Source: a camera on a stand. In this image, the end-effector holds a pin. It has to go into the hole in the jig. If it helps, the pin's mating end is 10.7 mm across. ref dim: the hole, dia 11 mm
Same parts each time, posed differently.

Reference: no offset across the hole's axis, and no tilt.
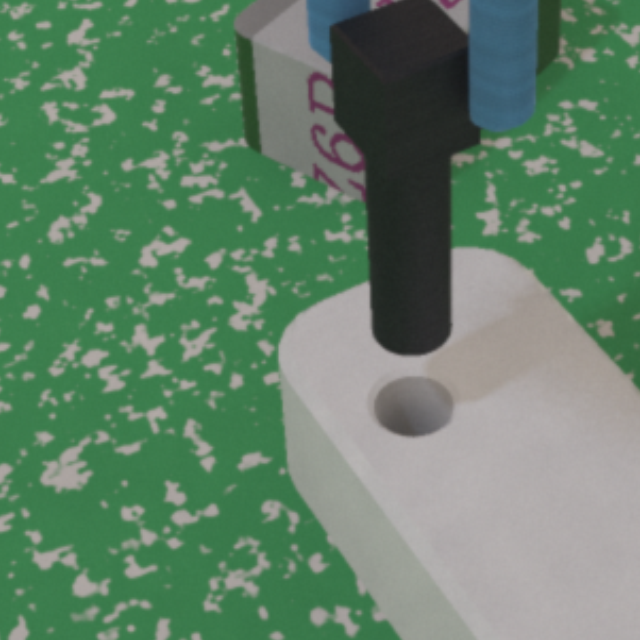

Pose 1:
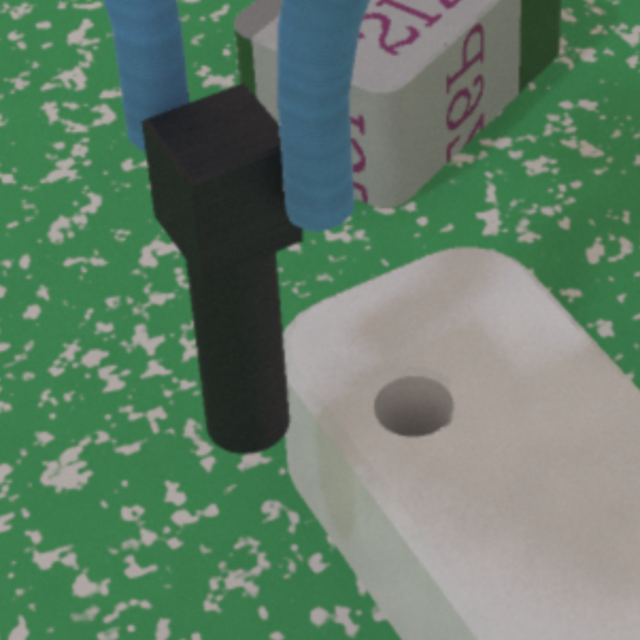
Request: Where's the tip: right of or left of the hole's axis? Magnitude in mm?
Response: 21.8 mm left
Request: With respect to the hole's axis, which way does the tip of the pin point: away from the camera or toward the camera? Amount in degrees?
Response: 0 degrees
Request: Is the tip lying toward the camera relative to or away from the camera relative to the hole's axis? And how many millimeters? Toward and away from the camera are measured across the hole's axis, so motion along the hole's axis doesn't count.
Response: 11.6 mm toward
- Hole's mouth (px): (413,401)
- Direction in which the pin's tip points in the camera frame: [0.01, 0.79, 0.62]

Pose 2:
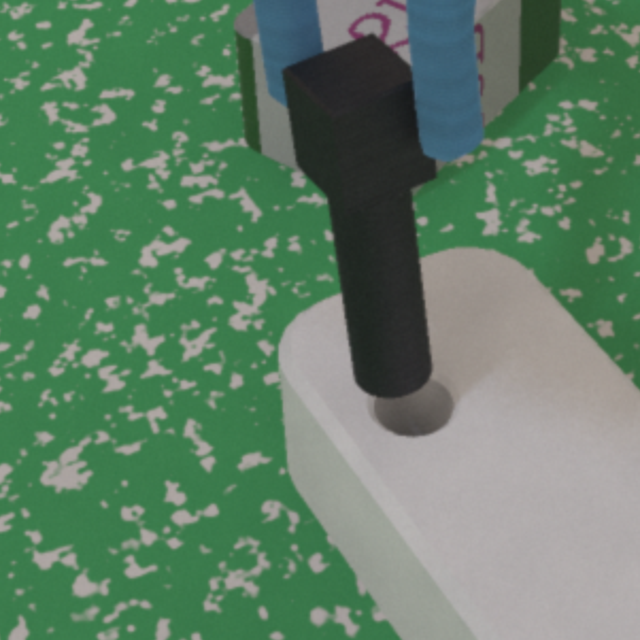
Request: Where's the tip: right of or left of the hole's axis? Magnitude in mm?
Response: 2.7 mm left
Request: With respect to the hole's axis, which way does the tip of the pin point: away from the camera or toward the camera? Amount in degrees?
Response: 5 degrees toward
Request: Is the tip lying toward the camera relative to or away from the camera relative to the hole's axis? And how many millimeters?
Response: 0.3 mm toward
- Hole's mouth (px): (413,401)
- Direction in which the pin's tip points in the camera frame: [0.08, 0.83, 0.55]

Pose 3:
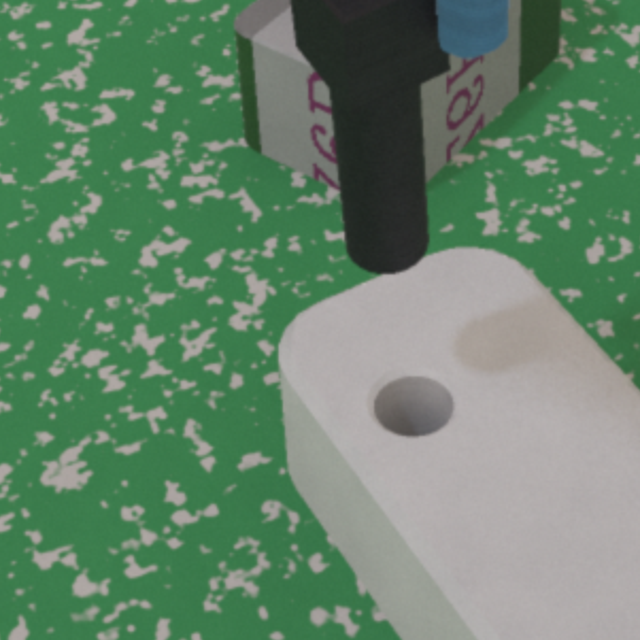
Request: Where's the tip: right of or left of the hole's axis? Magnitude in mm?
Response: 2.9 mm left
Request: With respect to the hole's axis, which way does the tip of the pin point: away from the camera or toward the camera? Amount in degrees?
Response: 8 degrees away
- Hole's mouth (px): (413,401)
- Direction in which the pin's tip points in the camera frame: [0.03, 0.69, 0.72]

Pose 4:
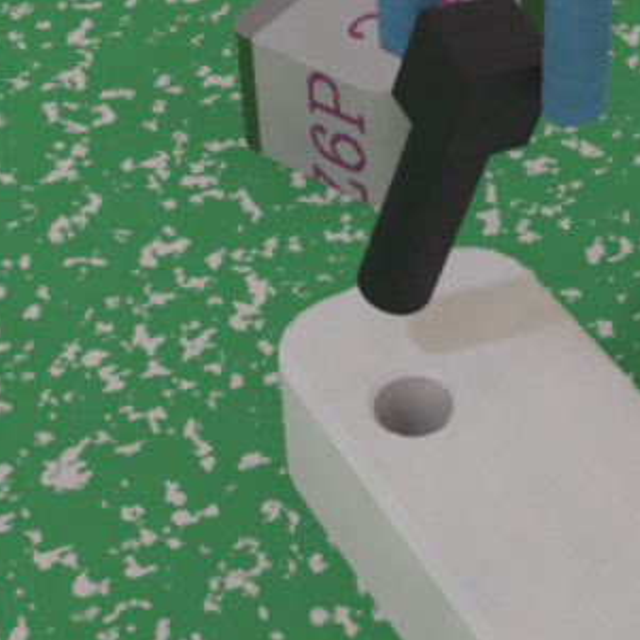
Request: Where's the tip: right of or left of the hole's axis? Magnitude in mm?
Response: 2.1 mm left
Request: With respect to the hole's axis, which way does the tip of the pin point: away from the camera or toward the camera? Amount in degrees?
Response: 7 degrees away
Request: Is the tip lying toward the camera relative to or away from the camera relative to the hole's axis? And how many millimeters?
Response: 9.7 mm away
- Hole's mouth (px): (413,401)
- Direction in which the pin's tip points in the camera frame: [-0.26, 0.69, 0.68]

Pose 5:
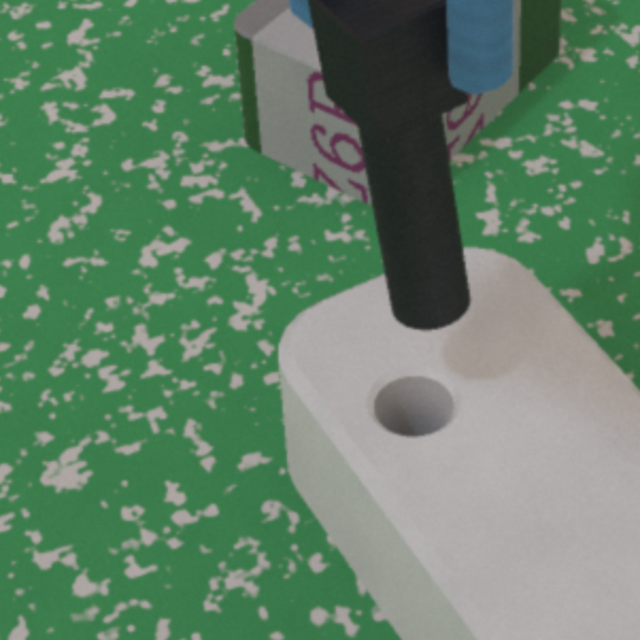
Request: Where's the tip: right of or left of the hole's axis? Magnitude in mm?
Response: 2.6 mm right
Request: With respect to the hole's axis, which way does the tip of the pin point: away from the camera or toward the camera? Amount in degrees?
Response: 4 degrees toward
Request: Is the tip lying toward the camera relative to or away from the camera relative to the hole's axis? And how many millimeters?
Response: 3.6 mm away
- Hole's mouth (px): (413,401)
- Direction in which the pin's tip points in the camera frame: [0.12, 0.82, 0.56]

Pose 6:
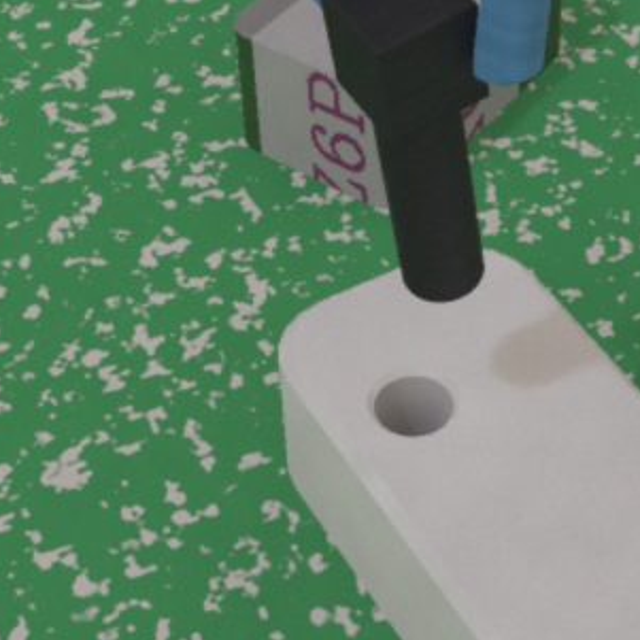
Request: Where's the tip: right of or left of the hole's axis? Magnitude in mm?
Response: 4.2 mm right
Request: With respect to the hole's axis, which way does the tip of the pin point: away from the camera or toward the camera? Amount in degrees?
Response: 7 degrees away
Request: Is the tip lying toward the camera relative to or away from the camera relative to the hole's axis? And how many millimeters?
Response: 1.3 mm toward
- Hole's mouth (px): (413,401)
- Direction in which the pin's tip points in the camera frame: [0.11, 0.70, 0.71]

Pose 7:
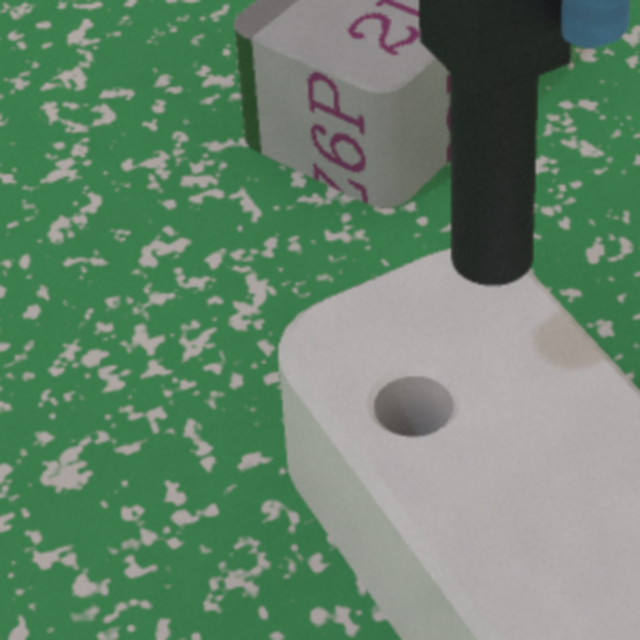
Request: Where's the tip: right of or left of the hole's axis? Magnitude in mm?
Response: 10.5 mm right
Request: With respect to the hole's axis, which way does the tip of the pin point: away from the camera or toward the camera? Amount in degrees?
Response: 0 degrees
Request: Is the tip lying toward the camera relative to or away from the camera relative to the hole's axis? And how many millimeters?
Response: 2.3 mm away
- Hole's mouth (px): (413,401)
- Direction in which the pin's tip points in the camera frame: [0.01, 0.79, 0.62]
